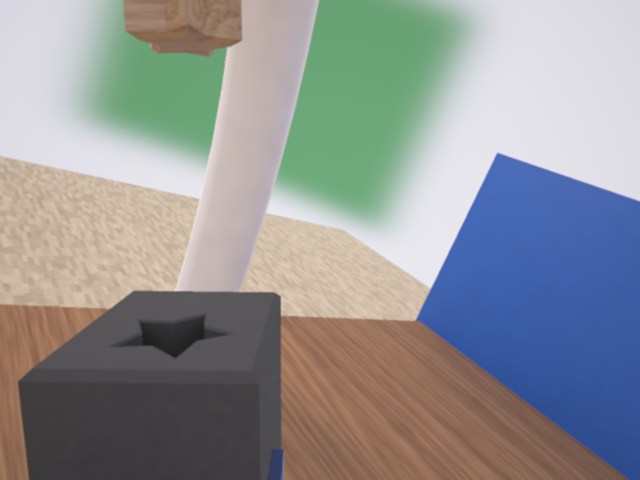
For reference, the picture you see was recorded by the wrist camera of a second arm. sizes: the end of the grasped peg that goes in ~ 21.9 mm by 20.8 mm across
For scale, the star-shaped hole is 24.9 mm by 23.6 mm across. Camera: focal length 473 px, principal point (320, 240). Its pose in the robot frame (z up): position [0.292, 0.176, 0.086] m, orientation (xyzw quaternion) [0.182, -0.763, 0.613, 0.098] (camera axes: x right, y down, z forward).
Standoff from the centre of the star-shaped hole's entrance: 60.8 mm
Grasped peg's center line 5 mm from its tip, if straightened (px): (184, 20)

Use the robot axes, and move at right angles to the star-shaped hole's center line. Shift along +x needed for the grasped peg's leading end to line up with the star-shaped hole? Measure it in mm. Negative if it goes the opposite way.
+4.4
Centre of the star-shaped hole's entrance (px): (173, 332)

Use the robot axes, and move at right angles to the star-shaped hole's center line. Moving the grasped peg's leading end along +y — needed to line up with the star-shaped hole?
Yes
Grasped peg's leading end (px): (185, 46)
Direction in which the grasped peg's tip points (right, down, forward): [0.00, 0.99, 0.15]
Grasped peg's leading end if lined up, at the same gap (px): (160, 46)
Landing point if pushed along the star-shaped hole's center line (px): (195, 332)

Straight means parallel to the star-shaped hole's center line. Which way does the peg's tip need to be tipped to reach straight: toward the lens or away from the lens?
Away from the lens, by 3°.

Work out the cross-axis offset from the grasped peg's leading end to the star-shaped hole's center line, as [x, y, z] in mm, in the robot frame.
[4.4, 1.0, -1.7]

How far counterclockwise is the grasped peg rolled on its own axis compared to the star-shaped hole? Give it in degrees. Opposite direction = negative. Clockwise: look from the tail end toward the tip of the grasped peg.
0

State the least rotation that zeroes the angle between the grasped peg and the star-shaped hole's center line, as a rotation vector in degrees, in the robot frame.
[-2, -1, 1]
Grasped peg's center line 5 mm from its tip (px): (184, 20)

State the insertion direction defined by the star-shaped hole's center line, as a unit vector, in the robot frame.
[-0.36, 0.00, -0.93]
